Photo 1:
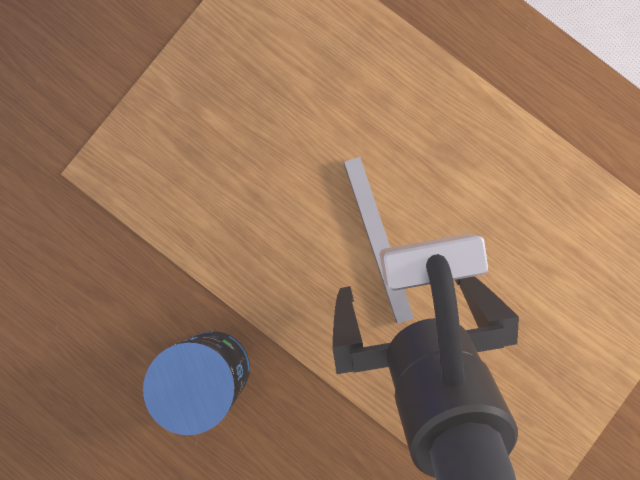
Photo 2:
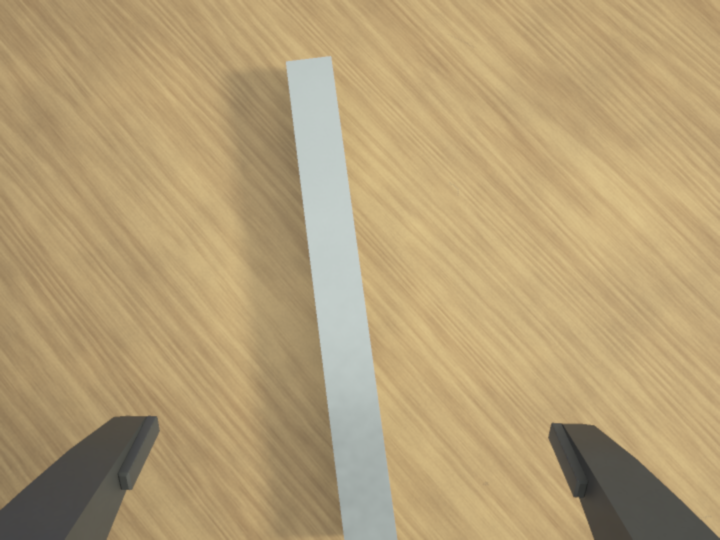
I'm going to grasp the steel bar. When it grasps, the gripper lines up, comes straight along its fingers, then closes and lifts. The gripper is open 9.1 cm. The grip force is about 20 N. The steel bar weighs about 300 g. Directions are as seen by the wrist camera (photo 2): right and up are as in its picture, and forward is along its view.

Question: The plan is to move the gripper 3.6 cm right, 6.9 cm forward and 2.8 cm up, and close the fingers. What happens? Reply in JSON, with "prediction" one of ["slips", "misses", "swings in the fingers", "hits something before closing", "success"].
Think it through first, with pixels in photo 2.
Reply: Open fingertips: [329, 290] and [585, 295]
Their height above the table: 0.7 cm
Way in: a finger hits the steel bar at [322, 305].
Answer: {"prediction": "hits something before closing"}

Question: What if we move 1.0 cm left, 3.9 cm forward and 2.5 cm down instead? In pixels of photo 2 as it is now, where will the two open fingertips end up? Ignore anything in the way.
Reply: [171, 471] and [472, 476]

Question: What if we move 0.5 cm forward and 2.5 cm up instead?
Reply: [166, 315] and [541, 322]

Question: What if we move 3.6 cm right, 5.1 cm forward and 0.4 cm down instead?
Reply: [327, 391] and [607, 396]

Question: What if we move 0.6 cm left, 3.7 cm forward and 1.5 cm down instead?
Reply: [183, 439] and [487, 444]

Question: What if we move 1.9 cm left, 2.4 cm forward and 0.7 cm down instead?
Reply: [122, 425] and [452, 430]

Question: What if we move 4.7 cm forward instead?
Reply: [213, 382] and [500, 387]

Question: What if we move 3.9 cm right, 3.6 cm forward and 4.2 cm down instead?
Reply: [334, 533] and [641, 538]

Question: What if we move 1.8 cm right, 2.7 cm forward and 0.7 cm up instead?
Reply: [257, 371] and [581, 377]
